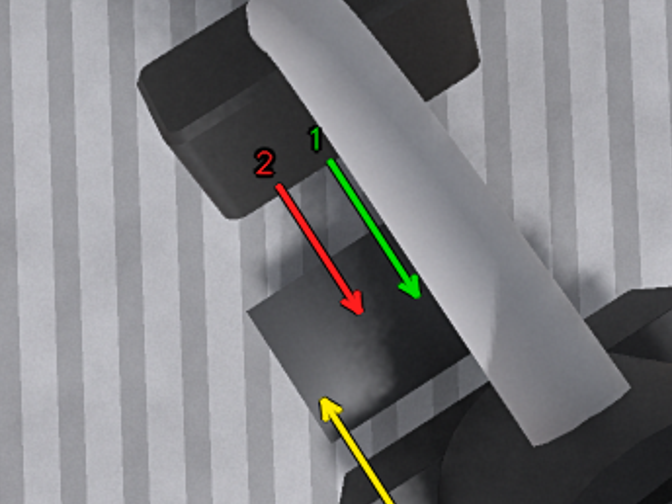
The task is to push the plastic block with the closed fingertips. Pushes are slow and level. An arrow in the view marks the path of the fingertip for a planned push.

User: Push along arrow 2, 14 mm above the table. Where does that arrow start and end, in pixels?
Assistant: From (278, 186) to (358, 310)

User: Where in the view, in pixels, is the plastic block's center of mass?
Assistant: (367, 325)

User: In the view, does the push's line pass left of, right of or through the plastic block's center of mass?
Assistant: Through it

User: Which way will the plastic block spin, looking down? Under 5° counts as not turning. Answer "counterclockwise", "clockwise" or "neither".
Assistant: neither
